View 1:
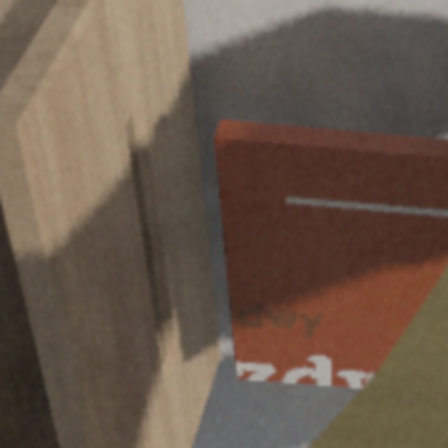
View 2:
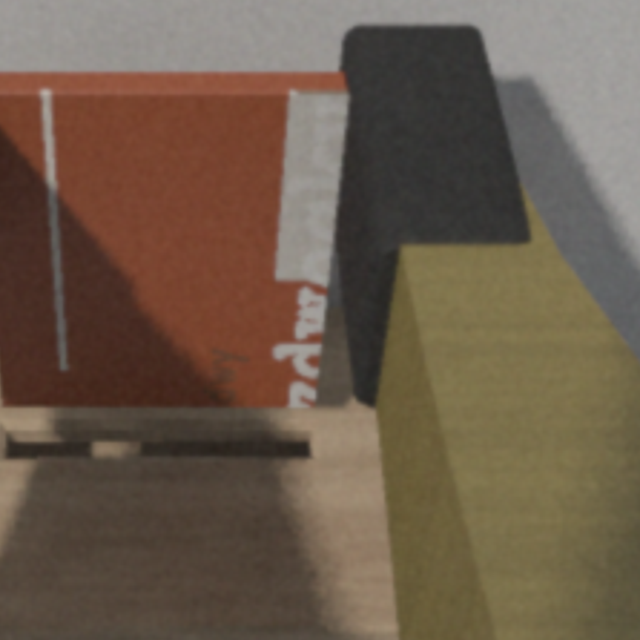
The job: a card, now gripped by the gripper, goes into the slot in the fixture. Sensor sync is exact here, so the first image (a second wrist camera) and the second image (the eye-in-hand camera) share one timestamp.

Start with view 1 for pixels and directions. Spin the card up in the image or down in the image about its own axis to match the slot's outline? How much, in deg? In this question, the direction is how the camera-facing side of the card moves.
0°
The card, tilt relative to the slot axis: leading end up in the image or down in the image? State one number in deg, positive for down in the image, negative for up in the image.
1
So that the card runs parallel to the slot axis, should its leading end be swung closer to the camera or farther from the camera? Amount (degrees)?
1° farther
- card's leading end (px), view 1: [227, 258]
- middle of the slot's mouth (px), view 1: [154, 252]
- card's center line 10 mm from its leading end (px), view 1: [362, 269]
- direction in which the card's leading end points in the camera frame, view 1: [-0.99, -0.08, -0.07]
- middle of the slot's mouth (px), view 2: [158, 439]
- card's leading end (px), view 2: [157, 398]
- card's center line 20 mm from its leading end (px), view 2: [157, 215]
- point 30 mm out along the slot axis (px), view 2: [156, 175]
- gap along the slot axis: 5.4 mm
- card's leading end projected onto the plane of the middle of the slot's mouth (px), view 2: [158, 438]
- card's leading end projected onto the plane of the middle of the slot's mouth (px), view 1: [154, 251]
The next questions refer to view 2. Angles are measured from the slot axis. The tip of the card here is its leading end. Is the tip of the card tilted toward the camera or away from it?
toward
